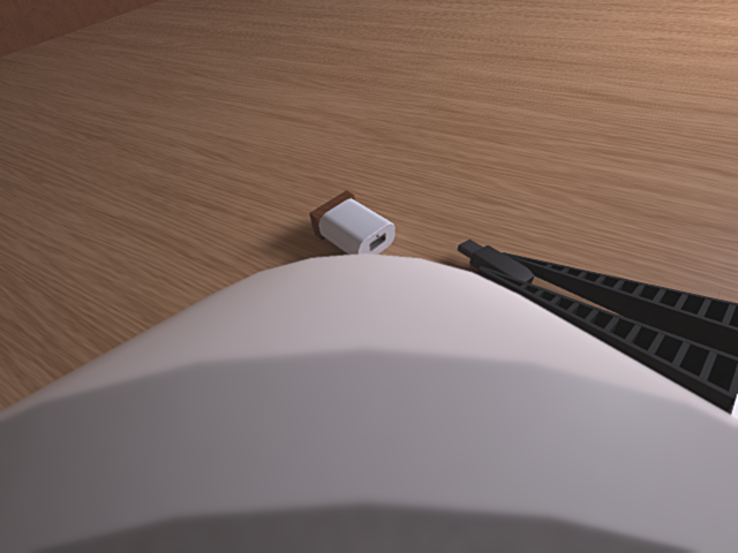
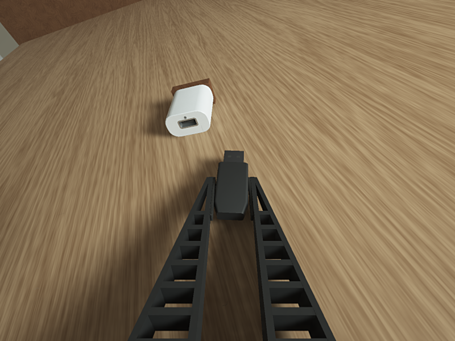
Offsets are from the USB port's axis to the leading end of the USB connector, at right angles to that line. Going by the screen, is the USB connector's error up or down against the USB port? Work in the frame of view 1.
The error is up on the screen.
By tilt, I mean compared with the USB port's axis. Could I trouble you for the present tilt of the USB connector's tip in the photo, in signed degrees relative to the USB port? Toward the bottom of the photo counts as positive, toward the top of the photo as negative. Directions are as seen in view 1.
-2.0°
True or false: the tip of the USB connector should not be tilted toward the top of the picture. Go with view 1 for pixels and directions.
True
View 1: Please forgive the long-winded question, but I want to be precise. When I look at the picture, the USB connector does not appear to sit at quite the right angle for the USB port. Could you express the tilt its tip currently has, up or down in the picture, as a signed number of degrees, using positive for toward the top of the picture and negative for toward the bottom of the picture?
+2.0°
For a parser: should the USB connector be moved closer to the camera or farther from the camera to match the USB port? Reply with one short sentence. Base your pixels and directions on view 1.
It should be moved closer to the camera.
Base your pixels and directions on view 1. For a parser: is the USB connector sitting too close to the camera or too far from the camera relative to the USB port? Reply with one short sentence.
It is too far from the camera.
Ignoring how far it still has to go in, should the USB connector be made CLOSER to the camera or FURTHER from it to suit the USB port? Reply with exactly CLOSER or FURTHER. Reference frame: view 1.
CLOSER
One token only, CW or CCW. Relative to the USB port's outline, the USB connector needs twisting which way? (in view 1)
CCW
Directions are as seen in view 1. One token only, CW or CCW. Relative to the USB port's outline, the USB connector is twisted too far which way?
CW
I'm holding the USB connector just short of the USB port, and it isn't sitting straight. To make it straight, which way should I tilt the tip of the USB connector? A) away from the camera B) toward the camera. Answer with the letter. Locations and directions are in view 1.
B
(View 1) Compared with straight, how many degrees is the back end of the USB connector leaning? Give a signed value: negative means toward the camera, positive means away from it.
-1.7°
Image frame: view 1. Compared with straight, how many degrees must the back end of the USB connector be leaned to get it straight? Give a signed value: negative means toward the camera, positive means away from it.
+1.7°
